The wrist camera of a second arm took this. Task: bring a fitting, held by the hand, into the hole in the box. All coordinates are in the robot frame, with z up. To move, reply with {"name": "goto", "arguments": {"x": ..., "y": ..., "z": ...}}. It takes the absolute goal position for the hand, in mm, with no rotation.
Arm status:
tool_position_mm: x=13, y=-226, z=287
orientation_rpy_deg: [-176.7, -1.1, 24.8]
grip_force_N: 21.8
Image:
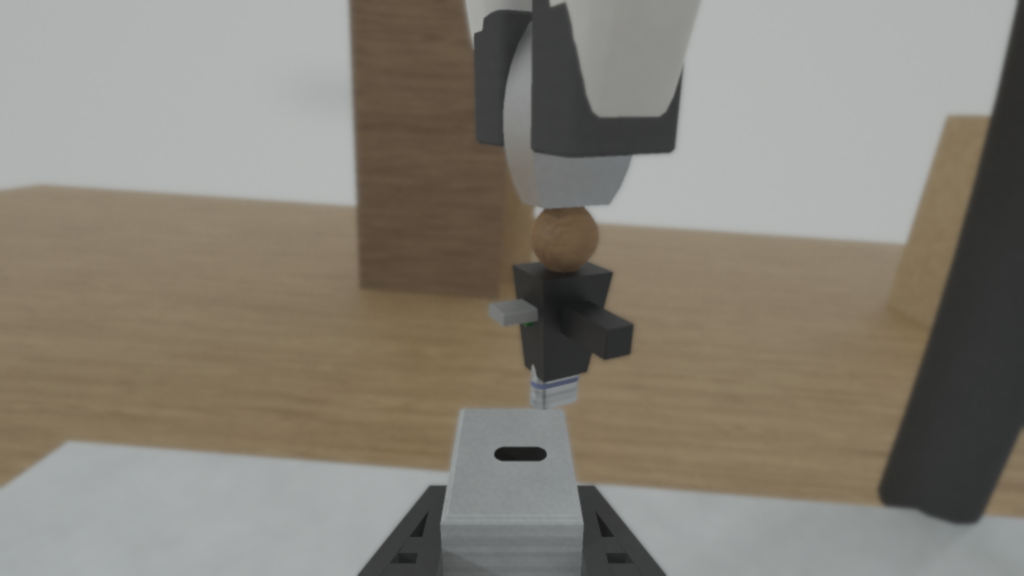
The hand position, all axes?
x=13, y=-226, z=287
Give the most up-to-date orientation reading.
[-176.7, -1.1, 24.8]
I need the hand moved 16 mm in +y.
{"name": "goto", "arguments": {"x": 13, "y": -210, "z": 287}}
